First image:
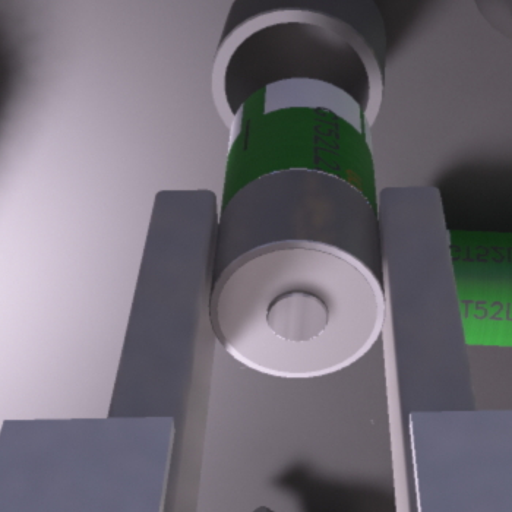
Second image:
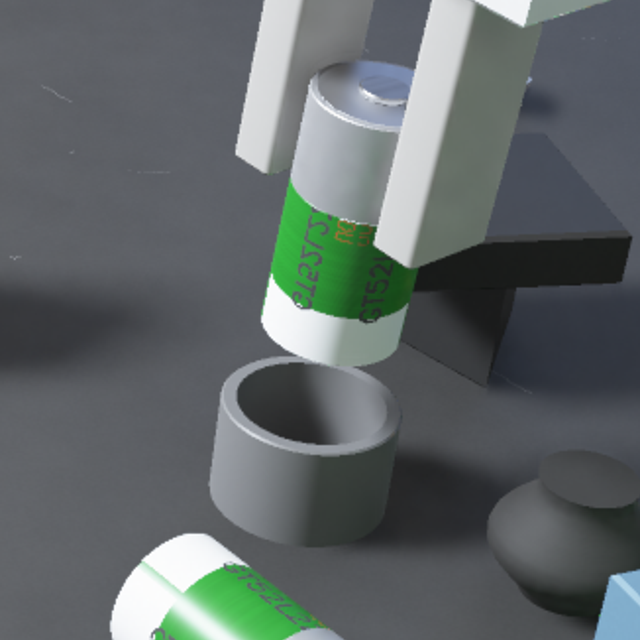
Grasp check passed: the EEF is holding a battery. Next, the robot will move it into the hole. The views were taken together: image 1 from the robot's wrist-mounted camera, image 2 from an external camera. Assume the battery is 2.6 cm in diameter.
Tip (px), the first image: [300, 139]
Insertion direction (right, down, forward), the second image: [-0.02, 0.85, 0.53]
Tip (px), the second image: [330, 327]
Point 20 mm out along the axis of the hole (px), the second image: [325, 314]
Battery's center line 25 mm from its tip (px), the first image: [299, 216]
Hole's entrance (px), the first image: [296, 88]

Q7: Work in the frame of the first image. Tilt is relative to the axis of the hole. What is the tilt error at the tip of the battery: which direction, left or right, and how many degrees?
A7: Left, 3.9°

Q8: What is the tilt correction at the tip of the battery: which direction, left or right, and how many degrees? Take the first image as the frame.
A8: Right, 3.9°
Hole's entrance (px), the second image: [311, 402]
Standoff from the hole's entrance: 18.4 mm

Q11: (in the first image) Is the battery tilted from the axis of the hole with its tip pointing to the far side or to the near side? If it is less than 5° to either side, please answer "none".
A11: none

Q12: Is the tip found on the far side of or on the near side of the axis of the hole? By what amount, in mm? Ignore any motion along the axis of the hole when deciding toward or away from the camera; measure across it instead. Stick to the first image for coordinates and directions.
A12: Far side, 0.3 mm
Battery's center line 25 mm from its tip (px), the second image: [356, 214]
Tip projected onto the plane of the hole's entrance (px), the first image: [308, 91]
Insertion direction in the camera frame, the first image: [0.04, -0.54, 0.84]
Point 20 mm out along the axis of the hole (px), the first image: [287, 140]
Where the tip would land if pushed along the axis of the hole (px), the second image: [317, 409]

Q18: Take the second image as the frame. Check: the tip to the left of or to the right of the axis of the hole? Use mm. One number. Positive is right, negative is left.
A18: +1.3

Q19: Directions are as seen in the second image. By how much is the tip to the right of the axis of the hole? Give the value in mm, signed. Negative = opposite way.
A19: +1.3

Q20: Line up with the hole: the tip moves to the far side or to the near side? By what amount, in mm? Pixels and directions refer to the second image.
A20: Far side, 2.0 mm

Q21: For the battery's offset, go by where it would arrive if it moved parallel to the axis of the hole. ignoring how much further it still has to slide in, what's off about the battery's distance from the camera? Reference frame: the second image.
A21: it's too close
